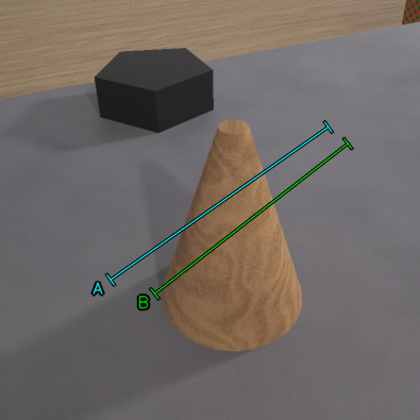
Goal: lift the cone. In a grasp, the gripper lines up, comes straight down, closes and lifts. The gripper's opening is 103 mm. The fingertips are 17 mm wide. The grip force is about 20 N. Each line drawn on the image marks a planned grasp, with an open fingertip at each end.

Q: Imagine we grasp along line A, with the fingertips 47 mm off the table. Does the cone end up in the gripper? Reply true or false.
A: true
